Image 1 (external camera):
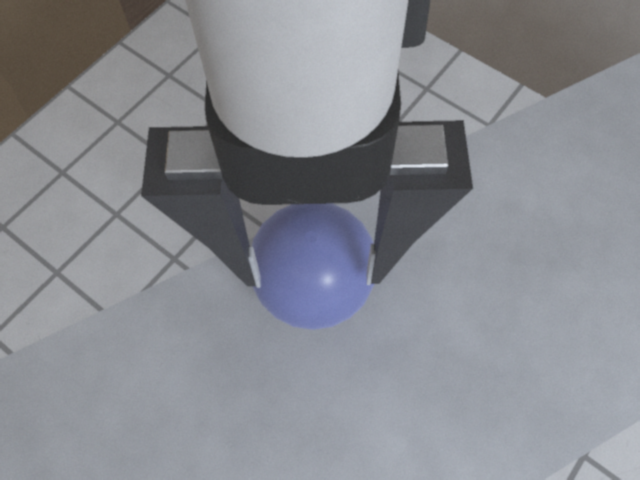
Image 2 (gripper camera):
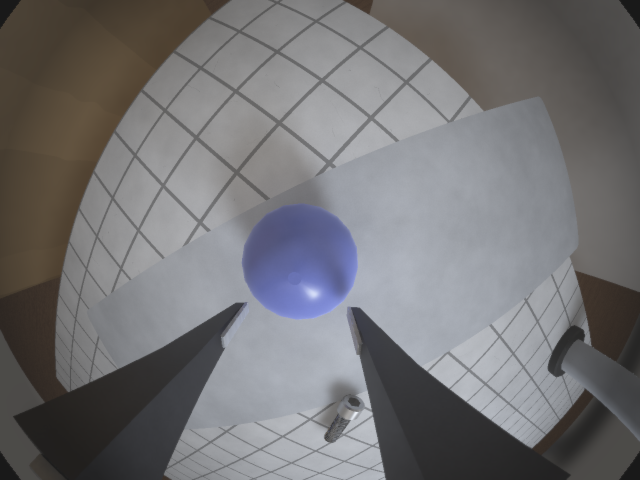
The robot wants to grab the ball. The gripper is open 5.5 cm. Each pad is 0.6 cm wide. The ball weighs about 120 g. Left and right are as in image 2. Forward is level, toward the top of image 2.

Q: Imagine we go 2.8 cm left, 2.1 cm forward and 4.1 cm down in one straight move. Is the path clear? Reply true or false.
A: false
